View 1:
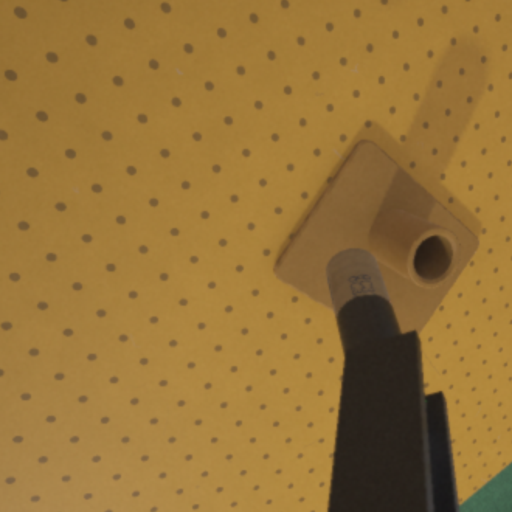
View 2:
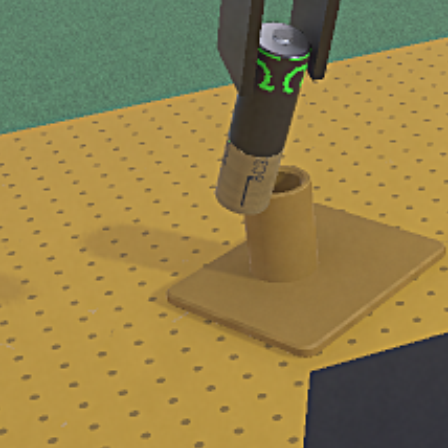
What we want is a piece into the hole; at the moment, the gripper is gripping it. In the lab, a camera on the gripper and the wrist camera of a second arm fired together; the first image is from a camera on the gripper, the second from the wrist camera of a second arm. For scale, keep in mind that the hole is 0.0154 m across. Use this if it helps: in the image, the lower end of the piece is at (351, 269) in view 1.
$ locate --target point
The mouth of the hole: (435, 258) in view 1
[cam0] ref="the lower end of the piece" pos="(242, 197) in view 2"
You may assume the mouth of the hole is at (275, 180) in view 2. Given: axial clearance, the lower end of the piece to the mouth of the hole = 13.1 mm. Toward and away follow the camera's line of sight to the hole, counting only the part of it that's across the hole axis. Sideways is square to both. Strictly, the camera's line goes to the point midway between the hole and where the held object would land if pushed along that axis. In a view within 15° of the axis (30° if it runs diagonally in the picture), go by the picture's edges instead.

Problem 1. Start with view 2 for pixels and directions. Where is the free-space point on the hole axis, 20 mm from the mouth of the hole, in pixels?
(268, 117)
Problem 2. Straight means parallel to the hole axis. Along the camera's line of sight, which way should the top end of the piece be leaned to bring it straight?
Away from the camera
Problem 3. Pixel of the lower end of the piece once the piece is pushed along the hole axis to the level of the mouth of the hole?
(247, 240)
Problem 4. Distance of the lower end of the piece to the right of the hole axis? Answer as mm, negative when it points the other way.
-9.6
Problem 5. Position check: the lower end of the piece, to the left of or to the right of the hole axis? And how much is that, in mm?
left, 9.6 mm
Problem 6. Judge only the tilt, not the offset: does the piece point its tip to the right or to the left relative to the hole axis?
left
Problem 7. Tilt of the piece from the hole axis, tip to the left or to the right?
left
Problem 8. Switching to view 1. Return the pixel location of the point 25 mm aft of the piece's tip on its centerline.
(369, 331)
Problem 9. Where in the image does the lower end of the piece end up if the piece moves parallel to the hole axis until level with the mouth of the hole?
(333, 255)
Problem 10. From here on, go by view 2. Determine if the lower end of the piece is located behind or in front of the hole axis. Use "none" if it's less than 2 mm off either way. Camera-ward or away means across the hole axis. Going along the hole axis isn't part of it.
in front
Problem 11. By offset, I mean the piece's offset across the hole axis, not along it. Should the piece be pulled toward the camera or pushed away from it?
pushed
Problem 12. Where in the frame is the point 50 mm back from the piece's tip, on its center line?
(282, 38)
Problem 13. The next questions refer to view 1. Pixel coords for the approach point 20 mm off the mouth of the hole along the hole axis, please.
(471, 277)
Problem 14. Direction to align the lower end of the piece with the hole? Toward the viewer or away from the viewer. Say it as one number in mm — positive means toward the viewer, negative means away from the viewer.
-33.0
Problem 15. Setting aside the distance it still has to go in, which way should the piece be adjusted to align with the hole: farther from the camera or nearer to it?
Farther
